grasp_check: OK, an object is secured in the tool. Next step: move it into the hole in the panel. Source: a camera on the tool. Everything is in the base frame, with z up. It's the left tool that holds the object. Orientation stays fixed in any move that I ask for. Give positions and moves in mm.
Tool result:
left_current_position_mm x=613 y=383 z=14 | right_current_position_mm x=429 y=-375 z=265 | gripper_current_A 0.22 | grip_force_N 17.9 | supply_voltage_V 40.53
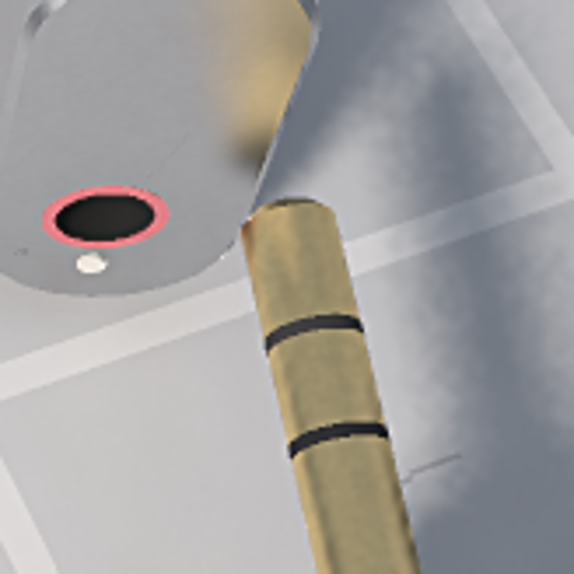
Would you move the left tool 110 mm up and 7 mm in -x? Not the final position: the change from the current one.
x=-7 y=0 z=110
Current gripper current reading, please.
0.22 A
